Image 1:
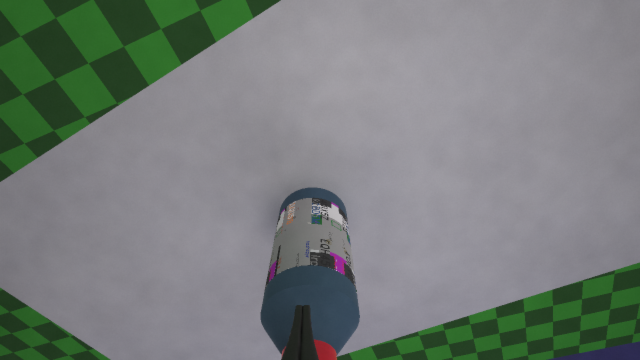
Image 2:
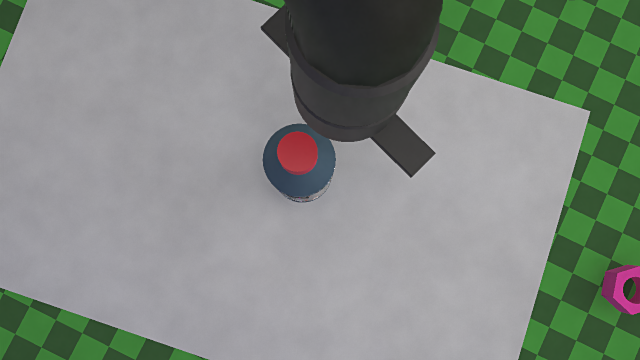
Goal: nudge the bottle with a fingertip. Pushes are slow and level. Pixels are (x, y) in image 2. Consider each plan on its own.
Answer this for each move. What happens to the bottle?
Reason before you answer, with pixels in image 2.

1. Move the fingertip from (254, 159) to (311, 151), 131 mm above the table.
Center of mass: (300, 165)
The push is 131 mm up, and the edge of the base is 28 mm past the center of mass.
Tipping takes table friction over about 0.2, and most tables have more.
Answer: It starts to tip over.

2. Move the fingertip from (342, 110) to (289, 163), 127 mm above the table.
Center of mass: (300, 165)
The push is 127 mm up, and the edge of the base is 28 mm past the center of mass.
Tipping takes table friction over about 0.2, and most tables have more.
Answer: It starts to tip over.
